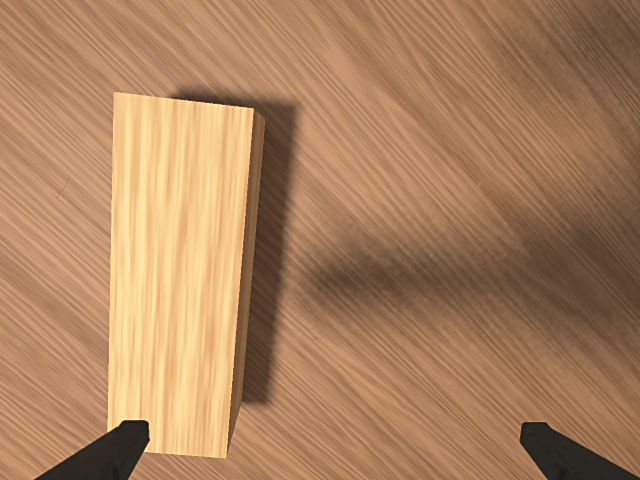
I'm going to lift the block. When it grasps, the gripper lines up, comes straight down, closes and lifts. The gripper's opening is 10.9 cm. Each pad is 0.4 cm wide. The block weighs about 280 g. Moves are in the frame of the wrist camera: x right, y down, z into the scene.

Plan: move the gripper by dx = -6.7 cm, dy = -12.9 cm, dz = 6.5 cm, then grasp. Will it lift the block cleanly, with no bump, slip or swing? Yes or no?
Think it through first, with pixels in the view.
Open fingertips: (58, 75) and (302, 82)
Their height above the table: 3.0 cm
Way in: clear.
Between the pads: nothing. They close 0.7 cm to the side of it.
Answer: No

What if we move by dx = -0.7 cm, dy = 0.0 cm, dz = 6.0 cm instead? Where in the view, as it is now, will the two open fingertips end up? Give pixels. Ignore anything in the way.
(189, 367) and (438, 369)

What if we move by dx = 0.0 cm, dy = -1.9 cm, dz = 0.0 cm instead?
(149, 367) and (519, 370)

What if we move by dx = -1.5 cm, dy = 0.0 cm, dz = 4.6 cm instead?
(158, 378) and (428, 380)

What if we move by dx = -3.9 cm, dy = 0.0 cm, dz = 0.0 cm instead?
(15, 430) and (389, 431)

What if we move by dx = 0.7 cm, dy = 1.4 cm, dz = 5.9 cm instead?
(221, 400) and (471, 402)

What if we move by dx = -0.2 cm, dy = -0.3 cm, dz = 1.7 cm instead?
(165, 397) and (490, 399)

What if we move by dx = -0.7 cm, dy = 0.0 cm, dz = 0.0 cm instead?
(125, 430) and (495, 432)

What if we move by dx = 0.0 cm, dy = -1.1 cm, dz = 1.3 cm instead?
(165, 377) and (499, 380)
